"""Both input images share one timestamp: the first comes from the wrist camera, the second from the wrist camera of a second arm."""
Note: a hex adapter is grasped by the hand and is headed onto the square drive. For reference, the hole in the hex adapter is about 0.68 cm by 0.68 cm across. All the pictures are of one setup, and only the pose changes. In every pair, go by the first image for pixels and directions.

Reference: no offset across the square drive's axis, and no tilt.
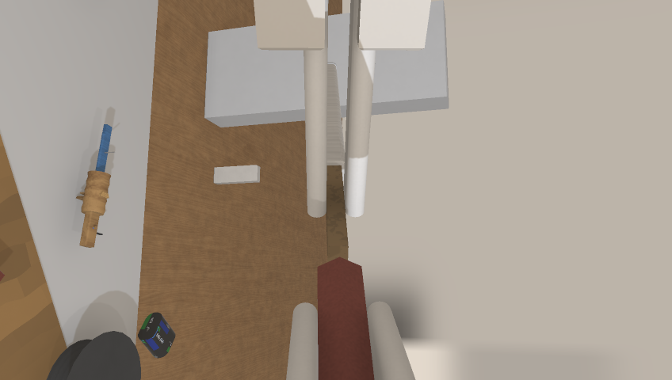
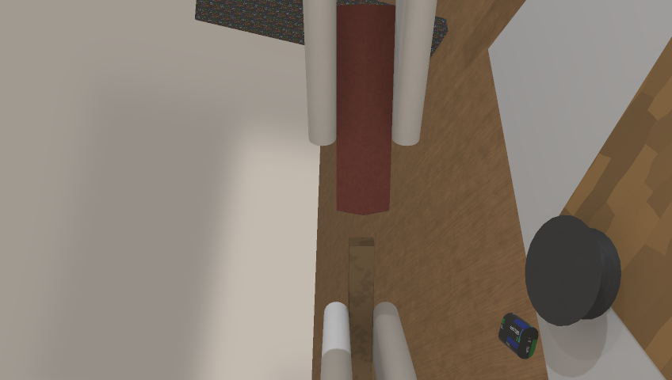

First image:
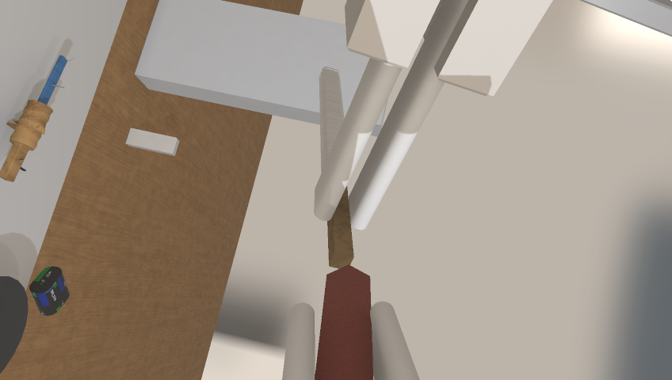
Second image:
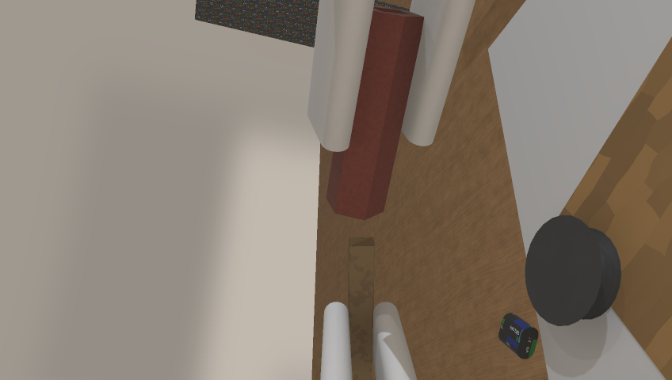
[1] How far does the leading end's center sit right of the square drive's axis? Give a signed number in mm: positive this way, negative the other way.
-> 1.5

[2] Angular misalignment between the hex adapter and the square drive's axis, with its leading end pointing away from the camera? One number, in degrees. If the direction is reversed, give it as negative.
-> 12.4
